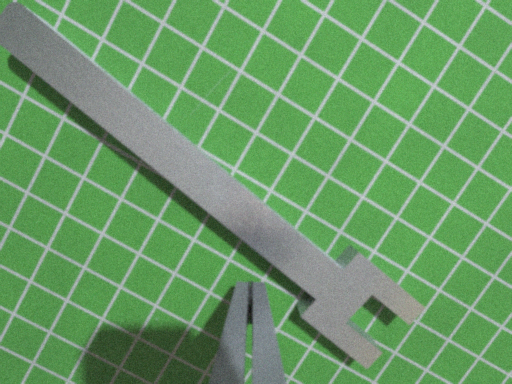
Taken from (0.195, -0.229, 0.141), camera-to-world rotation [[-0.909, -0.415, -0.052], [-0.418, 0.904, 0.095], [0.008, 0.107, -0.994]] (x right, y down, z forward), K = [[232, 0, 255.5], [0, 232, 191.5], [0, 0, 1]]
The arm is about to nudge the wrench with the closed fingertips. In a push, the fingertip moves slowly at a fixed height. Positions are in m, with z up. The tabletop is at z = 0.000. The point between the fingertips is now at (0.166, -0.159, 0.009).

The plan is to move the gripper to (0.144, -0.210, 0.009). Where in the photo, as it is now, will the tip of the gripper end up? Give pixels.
(320, 233)

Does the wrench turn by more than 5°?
Yes
